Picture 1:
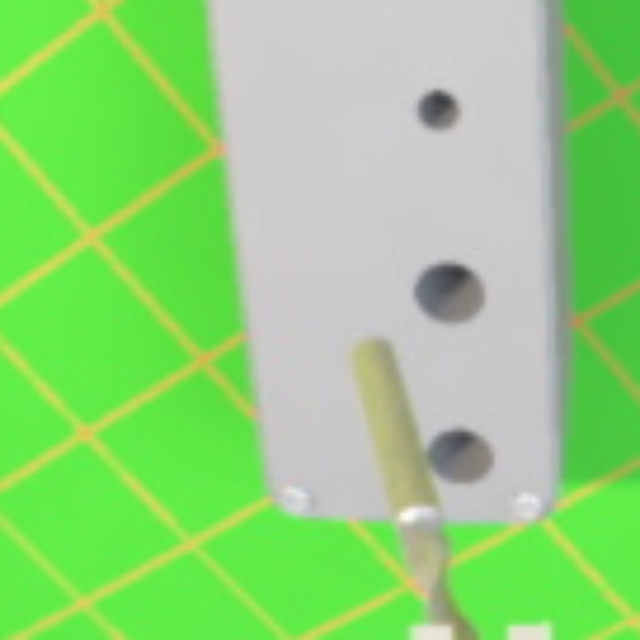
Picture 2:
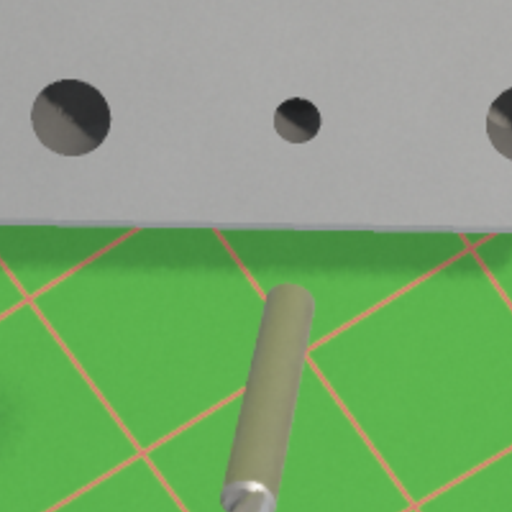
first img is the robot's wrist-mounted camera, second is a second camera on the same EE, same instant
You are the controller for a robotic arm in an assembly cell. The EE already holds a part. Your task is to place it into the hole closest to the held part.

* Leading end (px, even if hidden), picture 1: (371, 352)
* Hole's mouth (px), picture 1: (438, 110)
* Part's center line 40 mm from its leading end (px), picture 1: (442, 599)
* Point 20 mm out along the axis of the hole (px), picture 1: (421, 172)
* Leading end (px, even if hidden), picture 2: (290, 299)
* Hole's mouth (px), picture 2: (297, 120)
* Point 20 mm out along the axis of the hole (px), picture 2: (293, 164)
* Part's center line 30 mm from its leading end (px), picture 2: (246, 508)
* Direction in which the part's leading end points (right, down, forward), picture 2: [0.17, -0.49, 0.86]
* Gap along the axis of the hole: 67.3 mm
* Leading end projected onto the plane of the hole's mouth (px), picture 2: (302, 121)
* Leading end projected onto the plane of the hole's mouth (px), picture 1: (438, 106)
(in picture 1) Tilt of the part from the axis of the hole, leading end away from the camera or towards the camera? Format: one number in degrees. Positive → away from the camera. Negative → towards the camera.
-1
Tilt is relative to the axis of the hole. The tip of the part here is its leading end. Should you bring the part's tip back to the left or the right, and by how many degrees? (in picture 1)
The right, 19°
